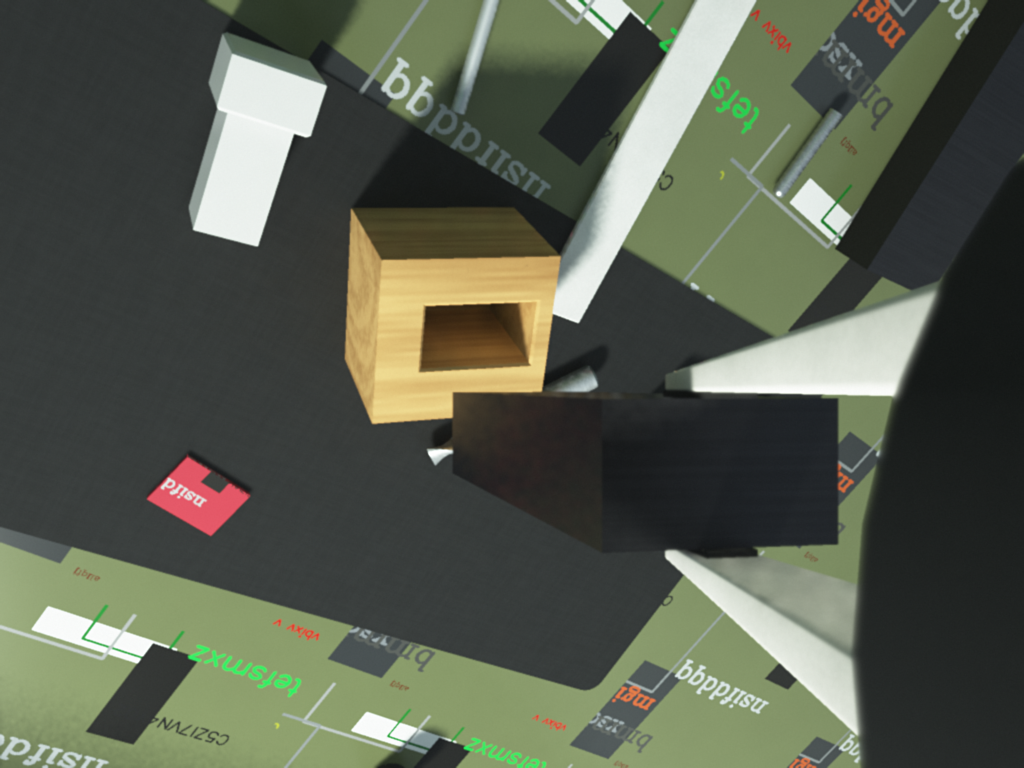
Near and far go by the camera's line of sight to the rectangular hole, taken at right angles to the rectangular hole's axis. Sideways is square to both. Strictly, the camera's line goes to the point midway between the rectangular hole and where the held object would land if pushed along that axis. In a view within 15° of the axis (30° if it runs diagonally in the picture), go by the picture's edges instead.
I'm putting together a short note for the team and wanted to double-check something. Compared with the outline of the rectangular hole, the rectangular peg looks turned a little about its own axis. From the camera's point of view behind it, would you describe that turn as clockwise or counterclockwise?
Clockwise
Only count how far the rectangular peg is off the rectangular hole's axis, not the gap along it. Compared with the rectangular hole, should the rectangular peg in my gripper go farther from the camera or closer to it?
It should go farther from the camera.
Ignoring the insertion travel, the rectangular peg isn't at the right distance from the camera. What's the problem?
It's too close to the camera.
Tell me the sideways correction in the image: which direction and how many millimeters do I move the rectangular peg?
Right, 6.3 mm
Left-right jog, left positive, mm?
-6.3 mm
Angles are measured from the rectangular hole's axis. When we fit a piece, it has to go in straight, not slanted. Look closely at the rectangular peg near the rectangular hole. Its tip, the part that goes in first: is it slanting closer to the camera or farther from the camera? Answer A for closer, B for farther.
B
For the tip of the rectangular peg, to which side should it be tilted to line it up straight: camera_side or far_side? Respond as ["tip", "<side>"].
["tip", "camera_side"]
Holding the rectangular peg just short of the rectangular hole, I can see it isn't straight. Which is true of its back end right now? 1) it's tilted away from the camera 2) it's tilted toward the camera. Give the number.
2
